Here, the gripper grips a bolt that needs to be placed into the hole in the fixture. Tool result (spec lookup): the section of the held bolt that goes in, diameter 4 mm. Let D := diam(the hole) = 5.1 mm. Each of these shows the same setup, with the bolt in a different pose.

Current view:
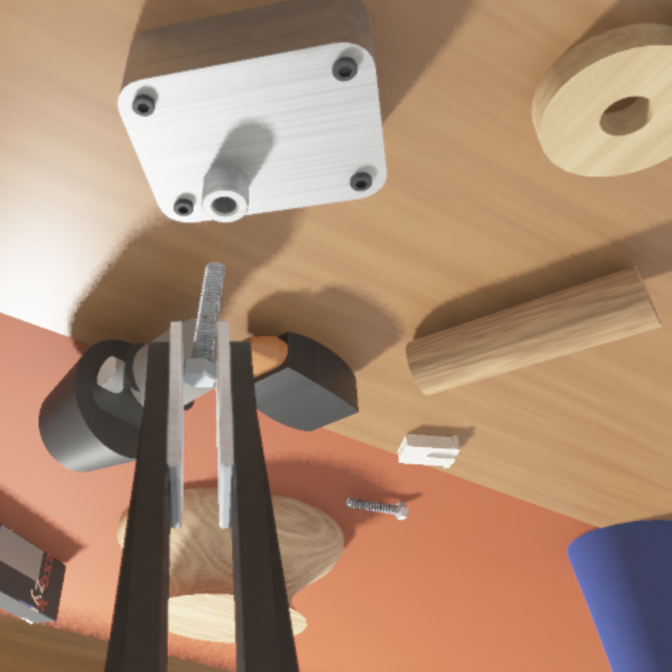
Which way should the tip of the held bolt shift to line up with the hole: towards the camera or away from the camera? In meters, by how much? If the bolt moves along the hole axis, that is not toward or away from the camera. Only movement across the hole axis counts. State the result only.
towards, 0.0025 m
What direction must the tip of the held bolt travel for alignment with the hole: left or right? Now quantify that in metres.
right, 0.0010 m
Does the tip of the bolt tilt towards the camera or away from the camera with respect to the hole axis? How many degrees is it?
towards, 6°
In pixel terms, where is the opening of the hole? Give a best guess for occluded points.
[224, 206]
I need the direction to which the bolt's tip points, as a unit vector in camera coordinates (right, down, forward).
[0.14, -0.82, 0.56]

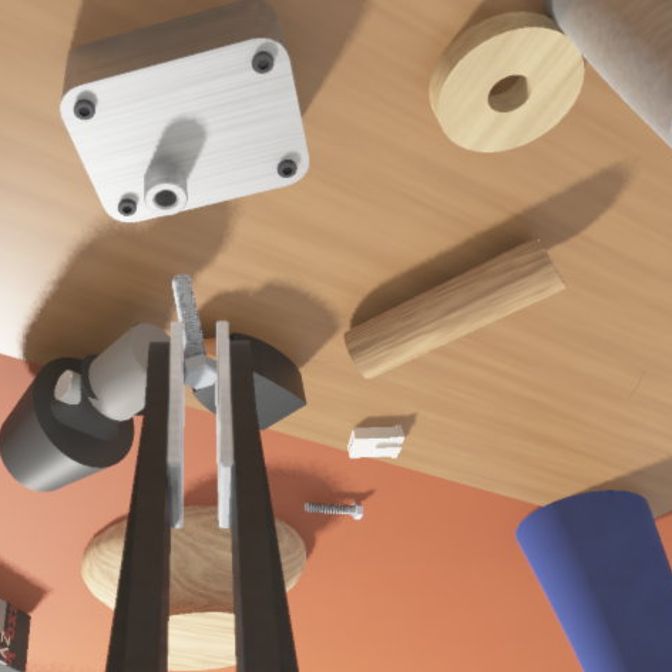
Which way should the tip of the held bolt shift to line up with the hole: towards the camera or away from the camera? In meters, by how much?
0.0000 m
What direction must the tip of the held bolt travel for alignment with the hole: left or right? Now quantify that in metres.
left, 0.0025 m
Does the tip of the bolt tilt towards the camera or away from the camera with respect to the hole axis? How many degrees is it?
0°
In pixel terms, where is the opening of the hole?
[165, 199]
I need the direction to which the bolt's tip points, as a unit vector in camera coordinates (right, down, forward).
[-0.15, -0.70, 0.70]

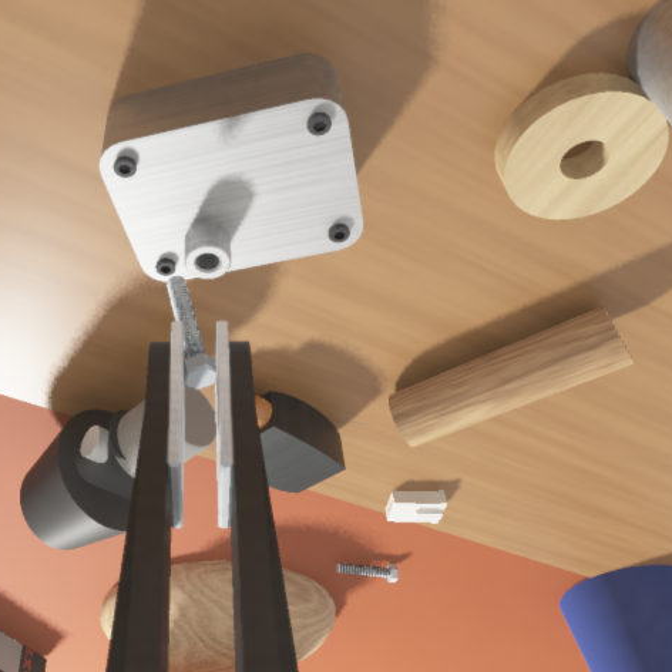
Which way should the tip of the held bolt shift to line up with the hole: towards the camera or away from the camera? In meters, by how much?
away, 0.0019 m
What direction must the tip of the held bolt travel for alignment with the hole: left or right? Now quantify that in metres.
right, 0.0067 m
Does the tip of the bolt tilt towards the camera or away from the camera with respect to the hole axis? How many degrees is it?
0°
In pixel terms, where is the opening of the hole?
[207, 263]
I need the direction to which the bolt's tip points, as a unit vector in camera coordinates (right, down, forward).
[-0.20, -0.68, 0.70]

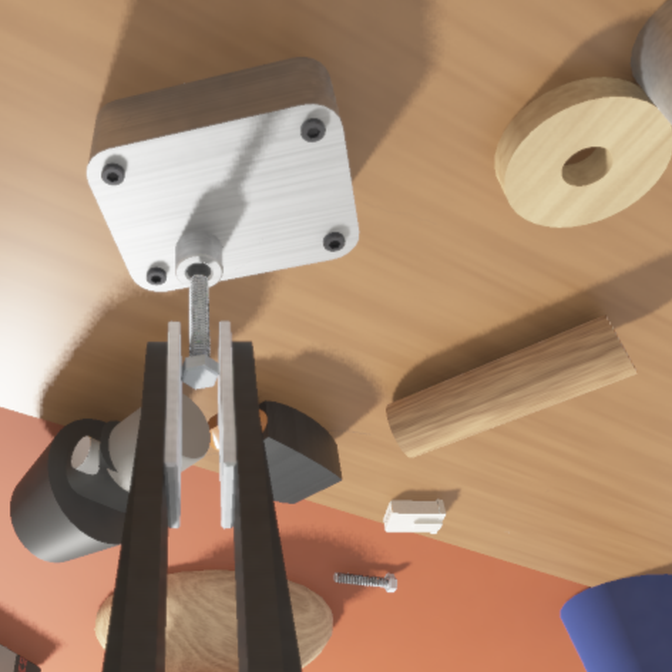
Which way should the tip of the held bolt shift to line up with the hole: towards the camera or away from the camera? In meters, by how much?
0.0000 m
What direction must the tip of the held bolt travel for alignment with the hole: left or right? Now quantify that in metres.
0.0000 m
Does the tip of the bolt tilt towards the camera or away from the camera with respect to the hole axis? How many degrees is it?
0°
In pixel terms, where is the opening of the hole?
[199, 272]
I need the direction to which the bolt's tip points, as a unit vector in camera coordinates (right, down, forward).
[0.00, -0.69, 0.72]

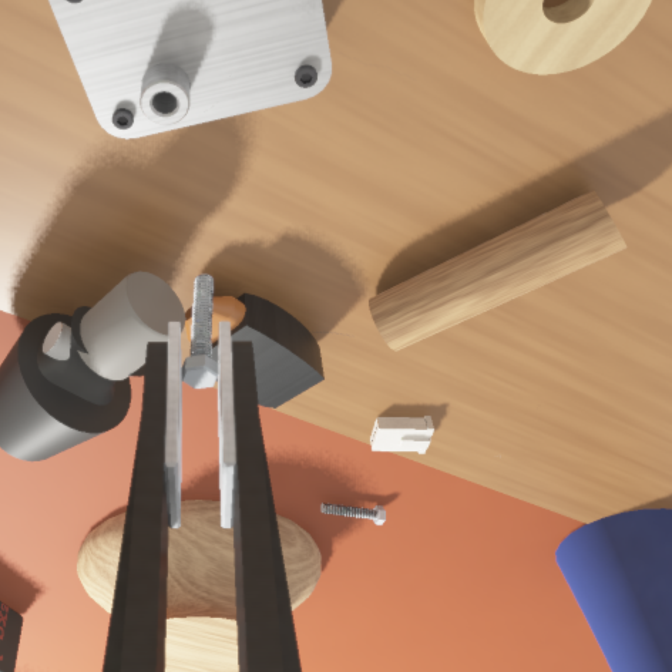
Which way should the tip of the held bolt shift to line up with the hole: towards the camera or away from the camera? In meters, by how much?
towards, 0.0284 m
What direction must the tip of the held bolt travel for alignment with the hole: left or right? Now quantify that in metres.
left, 0.0090 m
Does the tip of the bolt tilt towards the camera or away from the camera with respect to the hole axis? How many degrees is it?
towards, 2°
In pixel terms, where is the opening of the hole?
[164, 104]
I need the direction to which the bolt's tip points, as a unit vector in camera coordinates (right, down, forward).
[0.04, -0.70, 0.71]

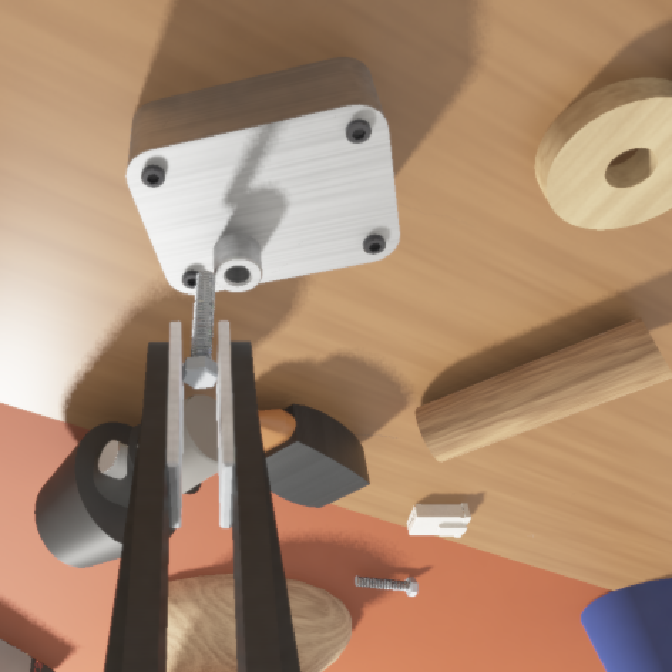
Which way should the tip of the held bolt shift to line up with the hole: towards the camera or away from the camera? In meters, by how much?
away, 0.0007 m
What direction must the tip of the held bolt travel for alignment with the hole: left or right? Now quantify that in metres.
right, 0.0065 m
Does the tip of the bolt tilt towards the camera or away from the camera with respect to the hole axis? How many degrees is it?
towards, 4°
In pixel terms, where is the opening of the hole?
[238, 276]
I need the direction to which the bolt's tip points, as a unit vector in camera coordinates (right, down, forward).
[0.06, -0.74, 0.67]

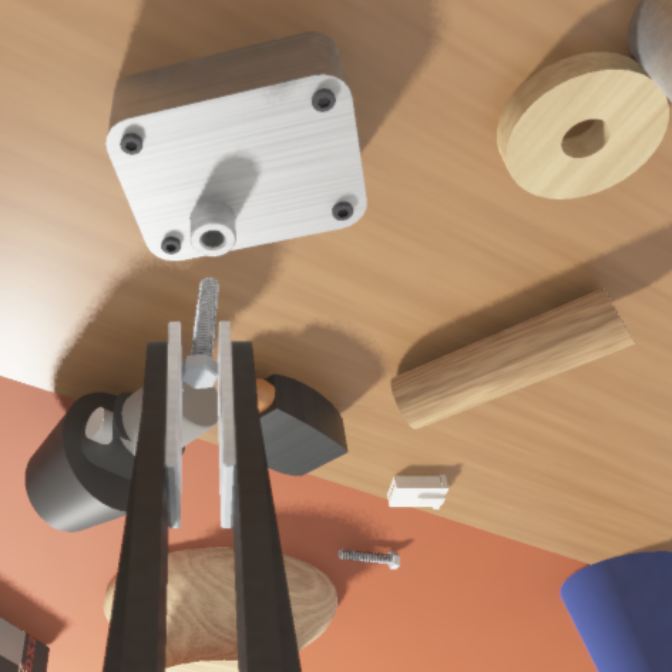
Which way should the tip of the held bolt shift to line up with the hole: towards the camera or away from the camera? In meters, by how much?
towards, 0.0013 m
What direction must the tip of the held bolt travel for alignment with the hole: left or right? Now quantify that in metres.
right, 0.0009 m
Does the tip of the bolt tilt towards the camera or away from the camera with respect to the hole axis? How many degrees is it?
away, 2°
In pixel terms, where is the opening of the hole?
[213, 240]
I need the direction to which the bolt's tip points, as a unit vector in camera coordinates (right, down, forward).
[0.09, -0.66, 0.75]

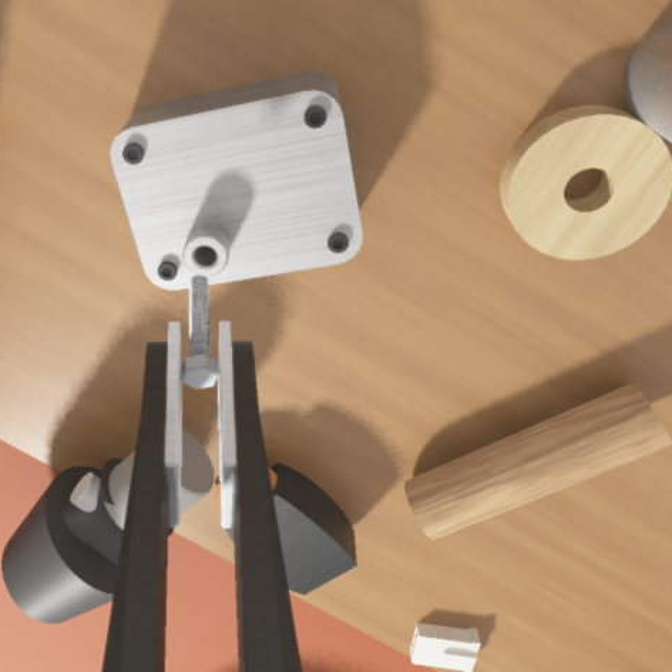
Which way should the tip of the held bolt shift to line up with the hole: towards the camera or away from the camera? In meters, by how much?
towards, 0.0002 m
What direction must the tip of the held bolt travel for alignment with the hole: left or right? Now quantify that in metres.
left, 0.0001 m
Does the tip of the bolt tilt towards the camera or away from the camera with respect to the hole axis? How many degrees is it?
towards, 15°
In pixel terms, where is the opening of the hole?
[205, 257]
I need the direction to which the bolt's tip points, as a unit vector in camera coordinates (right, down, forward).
[0.00, -0.69, 0.72]
